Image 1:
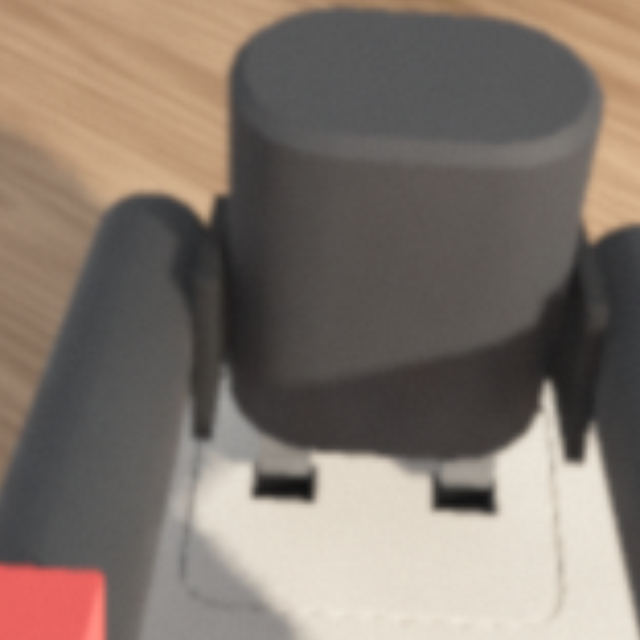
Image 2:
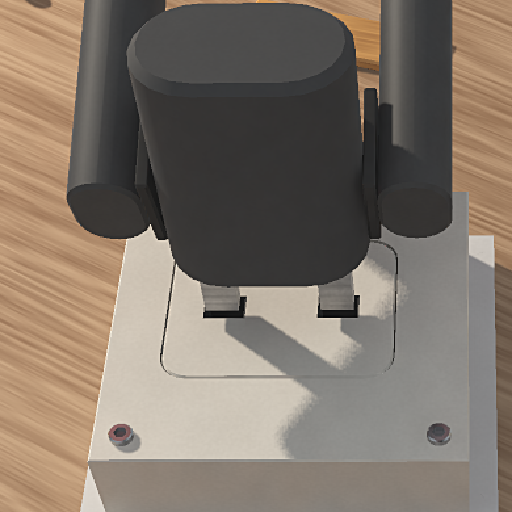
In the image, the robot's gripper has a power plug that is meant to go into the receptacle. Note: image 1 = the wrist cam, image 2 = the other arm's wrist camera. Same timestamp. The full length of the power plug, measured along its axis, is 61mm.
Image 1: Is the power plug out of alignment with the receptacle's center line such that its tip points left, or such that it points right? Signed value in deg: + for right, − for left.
0

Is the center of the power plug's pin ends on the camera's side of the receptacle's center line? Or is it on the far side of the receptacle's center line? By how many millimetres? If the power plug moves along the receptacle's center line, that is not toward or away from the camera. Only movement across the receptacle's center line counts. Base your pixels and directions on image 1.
Far side, 1 mm

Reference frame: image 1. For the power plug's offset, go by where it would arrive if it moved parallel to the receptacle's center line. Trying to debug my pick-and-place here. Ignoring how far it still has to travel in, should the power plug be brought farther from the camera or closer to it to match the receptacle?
Closer
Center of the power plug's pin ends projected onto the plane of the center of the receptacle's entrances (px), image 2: (281,311)
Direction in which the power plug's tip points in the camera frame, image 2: [0.00, 0.58, 0.82]
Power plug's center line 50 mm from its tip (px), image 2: (248,97)
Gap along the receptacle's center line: 2 mm
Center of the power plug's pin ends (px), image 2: (280,304)
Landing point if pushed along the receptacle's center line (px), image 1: (374,479)

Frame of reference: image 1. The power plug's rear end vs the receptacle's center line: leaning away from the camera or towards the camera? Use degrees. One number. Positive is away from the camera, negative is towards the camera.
-1

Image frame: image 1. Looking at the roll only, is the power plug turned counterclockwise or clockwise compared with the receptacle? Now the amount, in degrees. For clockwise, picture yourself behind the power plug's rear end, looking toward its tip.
0 degrees

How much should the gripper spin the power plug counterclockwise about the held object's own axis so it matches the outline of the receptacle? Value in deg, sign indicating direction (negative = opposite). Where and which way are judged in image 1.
0
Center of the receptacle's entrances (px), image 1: (374,488)
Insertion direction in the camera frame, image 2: [0.00, 0.56, 0.83]
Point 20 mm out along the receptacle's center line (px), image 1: (386,378)
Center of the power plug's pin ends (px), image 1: (375,468)
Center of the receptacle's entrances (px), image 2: (281,306)
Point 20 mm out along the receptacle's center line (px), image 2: (270,233)
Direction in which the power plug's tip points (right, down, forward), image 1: [-0.05, 0.77, 0.64]
